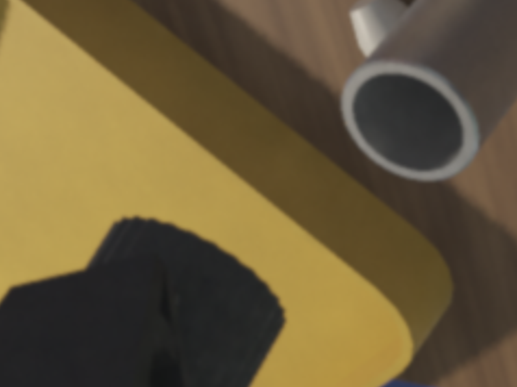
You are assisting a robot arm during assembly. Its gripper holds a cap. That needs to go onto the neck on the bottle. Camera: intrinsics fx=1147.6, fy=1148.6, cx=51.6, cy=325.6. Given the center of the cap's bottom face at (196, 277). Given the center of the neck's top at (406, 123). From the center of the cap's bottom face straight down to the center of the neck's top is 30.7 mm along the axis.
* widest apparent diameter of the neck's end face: 148 px
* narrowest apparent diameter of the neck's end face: 107 px
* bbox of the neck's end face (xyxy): [340, 61, 477, 181]
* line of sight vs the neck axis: 45.9 deg

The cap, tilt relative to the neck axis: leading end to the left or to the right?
left

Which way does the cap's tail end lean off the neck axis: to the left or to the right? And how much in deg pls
right, 8.4 deg

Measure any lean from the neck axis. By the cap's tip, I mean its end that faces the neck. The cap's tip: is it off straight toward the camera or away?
Toward, by 11.1°.

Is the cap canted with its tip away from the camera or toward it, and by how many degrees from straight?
Tip toward the camera, 11.1°

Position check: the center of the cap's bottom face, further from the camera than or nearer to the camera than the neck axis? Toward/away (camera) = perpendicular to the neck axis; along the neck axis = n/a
further

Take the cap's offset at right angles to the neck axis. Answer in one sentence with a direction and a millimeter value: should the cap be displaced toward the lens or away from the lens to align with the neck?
It should be displaced 5 mm toward the lens.
